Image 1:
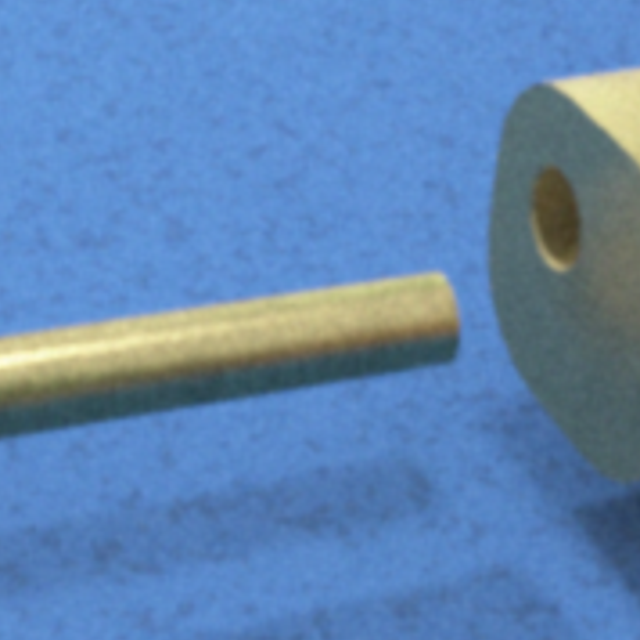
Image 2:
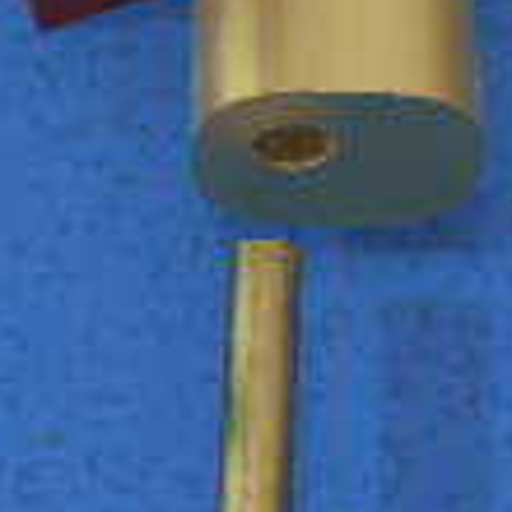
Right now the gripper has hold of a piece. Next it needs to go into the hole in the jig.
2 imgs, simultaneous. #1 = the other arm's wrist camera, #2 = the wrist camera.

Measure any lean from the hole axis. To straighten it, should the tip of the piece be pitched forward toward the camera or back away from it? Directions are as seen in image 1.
The tip should be pitched back away from the camera.
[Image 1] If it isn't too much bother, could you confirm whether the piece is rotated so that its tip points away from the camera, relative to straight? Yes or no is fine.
No
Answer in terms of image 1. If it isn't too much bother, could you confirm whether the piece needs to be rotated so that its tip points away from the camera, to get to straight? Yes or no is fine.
Yes
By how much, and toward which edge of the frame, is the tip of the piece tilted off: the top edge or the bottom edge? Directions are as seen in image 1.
1.8° toward the bottom edge
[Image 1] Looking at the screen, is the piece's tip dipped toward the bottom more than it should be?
Yes
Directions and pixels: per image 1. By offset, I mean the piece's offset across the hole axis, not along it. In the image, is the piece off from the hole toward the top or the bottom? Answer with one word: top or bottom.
bottom
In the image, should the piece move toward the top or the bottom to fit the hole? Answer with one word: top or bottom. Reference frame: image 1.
top
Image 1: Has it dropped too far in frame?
Yes
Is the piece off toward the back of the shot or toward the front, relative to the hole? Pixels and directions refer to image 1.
Toward the back
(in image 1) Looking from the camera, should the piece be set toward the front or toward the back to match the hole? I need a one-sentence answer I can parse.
It should be set toward the front.
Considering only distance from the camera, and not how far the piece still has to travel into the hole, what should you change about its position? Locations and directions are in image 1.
Move it closer to the camera
